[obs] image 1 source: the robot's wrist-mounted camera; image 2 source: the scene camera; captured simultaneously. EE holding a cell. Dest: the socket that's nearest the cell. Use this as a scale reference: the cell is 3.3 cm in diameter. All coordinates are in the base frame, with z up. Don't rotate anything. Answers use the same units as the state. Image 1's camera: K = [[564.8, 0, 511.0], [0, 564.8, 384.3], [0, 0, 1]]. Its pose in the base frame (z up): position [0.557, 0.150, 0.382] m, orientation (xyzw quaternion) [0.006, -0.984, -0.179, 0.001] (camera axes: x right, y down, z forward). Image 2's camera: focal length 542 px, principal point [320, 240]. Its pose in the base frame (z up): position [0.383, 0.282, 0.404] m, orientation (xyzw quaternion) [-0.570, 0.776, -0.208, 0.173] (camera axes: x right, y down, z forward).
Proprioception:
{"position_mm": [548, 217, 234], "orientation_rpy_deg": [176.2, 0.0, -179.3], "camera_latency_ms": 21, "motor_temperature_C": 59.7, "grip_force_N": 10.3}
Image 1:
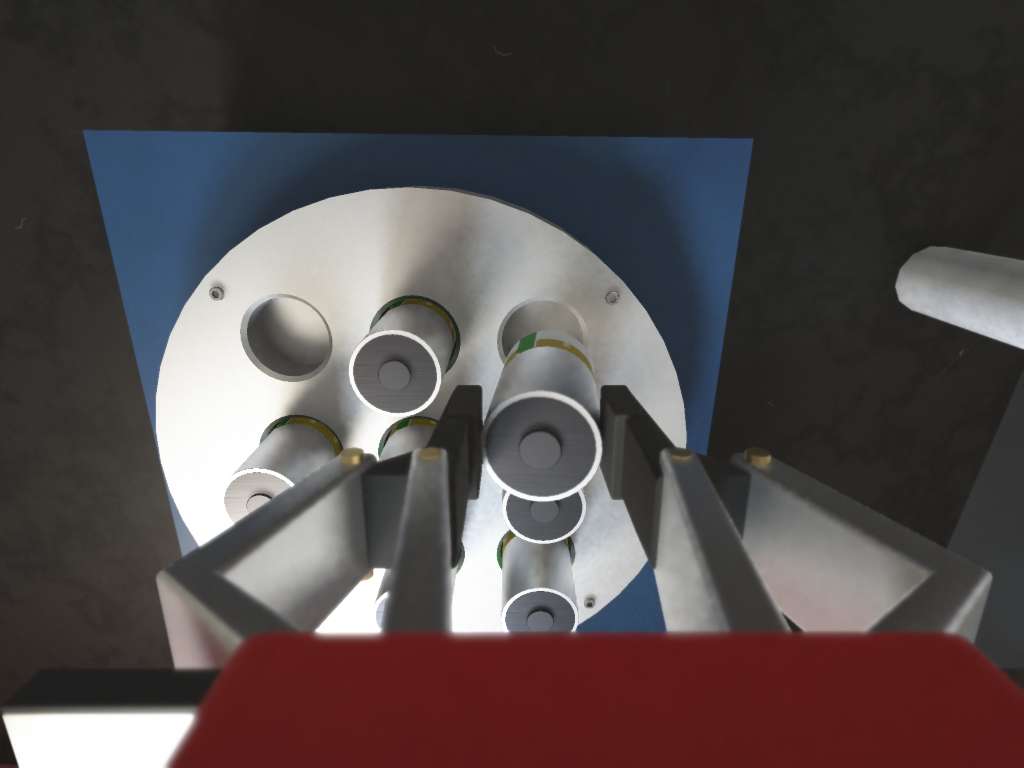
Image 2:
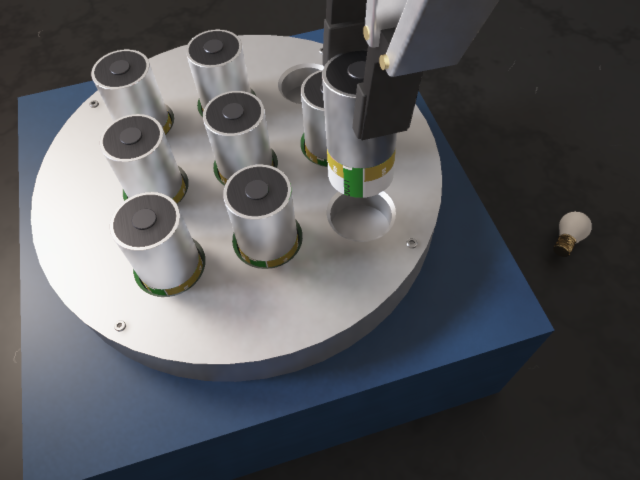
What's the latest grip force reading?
10.3 N

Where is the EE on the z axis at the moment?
234

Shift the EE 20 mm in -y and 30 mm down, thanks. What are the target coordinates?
[548, 197, 204]
